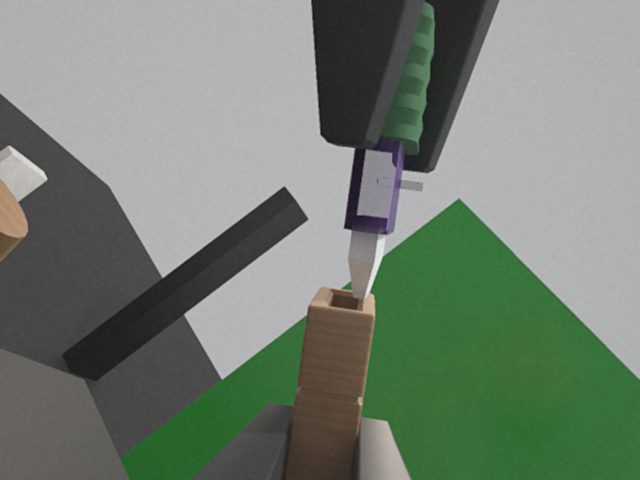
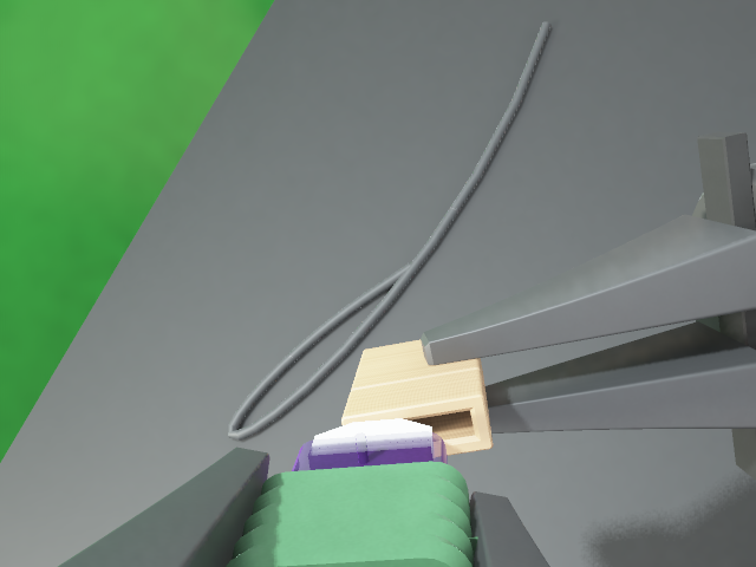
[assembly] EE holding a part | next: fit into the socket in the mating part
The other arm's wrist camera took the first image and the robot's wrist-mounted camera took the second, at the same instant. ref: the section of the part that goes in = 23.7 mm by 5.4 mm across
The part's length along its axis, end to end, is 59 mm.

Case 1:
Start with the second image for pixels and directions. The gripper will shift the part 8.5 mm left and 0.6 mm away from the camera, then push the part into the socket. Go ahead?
No. That move goes the wrong way. Turn the part 5° counterclockwise, as seen from its rear end. Shift the part 8.5 mm right and 0.6 mm away from the camera. Then push it straight in.
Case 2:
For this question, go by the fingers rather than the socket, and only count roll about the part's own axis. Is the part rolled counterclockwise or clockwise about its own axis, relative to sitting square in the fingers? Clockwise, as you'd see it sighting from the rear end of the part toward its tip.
counterclockwise
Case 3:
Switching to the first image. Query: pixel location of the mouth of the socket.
(344, 298)
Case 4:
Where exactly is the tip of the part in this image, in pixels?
(361, 295)
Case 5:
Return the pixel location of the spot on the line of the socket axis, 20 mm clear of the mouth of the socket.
(358, 203)
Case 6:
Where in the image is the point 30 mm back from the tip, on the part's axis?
(380, 159)
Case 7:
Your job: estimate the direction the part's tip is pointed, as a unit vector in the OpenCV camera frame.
[-0.14, 0.99, 0.05]
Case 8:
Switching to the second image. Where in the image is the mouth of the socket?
(416, 433)
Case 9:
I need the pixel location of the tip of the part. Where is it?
(377, 425)
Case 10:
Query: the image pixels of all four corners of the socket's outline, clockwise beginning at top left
(359, 430), (470, 412), (475, 437), (364, 454)
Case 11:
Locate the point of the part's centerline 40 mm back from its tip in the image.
(358, 530)
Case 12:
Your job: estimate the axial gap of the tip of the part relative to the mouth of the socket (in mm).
0.2 mm
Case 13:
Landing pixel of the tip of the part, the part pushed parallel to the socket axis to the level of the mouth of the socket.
(377, 425)
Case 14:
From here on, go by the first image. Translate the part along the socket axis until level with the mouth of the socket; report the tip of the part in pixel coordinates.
(361, 296)
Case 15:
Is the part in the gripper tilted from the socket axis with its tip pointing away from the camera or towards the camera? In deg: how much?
0°
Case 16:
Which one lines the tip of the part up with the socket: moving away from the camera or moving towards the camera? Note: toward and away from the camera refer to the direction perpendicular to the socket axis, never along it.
towards
